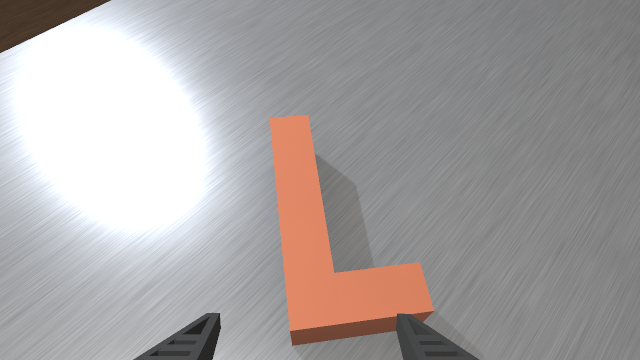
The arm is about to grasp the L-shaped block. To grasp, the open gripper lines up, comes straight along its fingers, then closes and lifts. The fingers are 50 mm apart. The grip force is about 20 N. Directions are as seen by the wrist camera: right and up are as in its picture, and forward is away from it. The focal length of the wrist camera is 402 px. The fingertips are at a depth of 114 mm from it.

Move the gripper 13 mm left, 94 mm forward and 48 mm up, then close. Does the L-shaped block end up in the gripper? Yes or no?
No

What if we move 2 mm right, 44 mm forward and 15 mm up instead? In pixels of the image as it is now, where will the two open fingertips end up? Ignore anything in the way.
(254, 243) and (381, 244)

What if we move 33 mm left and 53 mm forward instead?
(172, 275) and (293, 276)
